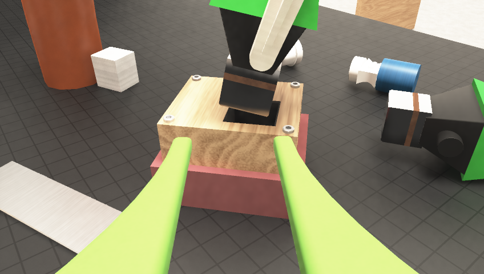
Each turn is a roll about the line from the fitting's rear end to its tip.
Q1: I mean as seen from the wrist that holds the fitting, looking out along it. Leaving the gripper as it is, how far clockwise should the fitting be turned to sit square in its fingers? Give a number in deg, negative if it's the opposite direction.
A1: -9.2
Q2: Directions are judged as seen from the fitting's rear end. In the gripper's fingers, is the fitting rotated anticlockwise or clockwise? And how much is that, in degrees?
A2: Clockwise, 9.2 degrees
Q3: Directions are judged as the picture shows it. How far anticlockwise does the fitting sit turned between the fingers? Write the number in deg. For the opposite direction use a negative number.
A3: -9.2
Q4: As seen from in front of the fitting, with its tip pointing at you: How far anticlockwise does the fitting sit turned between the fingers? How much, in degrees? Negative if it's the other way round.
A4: 9.2
